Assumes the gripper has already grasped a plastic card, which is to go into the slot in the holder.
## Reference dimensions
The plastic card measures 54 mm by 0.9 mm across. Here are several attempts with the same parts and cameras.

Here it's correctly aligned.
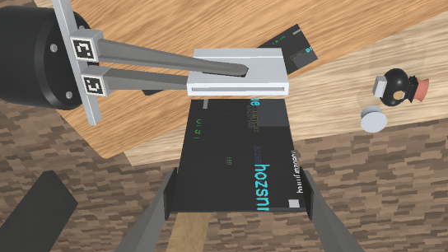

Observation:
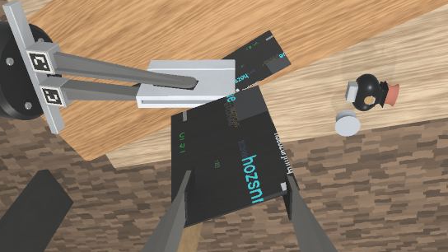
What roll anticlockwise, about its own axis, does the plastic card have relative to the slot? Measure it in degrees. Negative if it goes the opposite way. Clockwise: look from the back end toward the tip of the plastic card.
17
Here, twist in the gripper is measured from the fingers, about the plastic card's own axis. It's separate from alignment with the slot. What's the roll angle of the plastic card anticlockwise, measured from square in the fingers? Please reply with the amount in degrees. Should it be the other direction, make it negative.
17
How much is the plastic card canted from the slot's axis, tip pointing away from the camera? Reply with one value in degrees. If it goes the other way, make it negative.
2
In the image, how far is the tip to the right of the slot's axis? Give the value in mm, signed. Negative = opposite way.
17
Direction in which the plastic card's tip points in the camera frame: [-0.14, -0.60, 0.79]

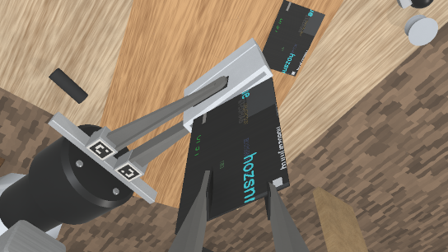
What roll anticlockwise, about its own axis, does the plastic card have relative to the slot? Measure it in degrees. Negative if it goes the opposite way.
-4
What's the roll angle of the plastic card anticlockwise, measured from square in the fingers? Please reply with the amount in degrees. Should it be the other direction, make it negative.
32
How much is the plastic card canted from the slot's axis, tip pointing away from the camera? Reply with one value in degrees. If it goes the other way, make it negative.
-4
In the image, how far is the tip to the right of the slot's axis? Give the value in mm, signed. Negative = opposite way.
3
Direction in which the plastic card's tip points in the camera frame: [0.00, -0.61, 0.79]
